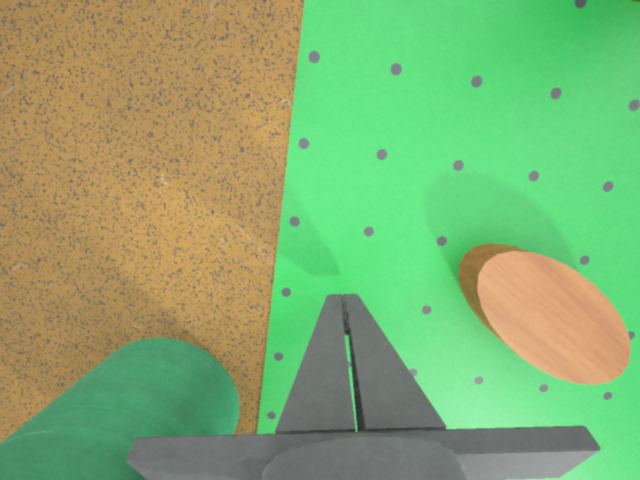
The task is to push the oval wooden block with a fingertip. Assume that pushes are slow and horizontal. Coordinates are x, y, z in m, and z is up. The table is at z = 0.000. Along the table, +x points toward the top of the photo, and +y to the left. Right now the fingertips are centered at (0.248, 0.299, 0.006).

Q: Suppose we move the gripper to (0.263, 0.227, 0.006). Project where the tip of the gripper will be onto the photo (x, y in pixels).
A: (493, 265)

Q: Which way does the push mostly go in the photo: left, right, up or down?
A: right

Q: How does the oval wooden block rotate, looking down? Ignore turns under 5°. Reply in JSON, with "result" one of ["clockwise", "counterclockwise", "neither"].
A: {"result": "clockwise"}
